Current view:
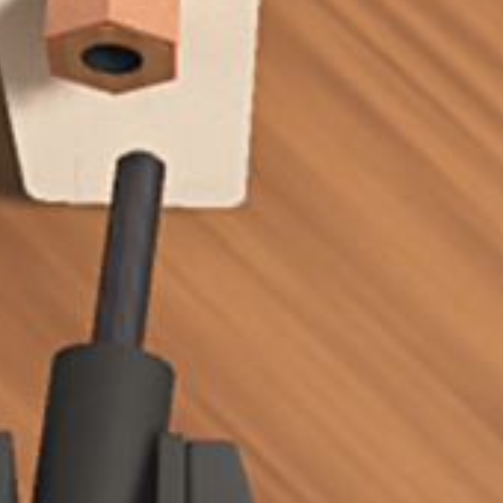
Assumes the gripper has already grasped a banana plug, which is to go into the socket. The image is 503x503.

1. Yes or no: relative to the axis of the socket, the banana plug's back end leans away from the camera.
No
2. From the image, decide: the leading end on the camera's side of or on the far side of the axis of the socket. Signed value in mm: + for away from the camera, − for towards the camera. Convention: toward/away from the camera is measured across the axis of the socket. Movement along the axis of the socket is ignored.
7.0
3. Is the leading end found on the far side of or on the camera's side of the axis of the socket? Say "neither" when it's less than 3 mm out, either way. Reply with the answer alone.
Far side
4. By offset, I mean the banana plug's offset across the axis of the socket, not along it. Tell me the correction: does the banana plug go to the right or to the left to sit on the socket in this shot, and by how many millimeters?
To the left, 2.8 millimeters
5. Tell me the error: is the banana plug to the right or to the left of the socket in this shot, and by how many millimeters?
To the right, 2.8 millimeters
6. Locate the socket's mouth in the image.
[111, 59]
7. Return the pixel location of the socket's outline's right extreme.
[143, 61]
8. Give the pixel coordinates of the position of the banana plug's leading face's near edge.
[142, 149]
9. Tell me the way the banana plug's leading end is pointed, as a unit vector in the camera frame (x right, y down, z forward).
[0.11, -0.94, 0.33]
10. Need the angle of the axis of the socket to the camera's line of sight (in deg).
60
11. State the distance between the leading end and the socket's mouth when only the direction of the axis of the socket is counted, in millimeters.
4.5
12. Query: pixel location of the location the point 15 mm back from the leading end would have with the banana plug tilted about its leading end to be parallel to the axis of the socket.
[131, 339]
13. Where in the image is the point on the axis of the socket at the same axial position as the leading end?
[108, 114]
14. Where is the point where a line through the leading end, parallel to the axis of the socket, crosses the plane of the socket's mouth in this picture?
[145, 106]
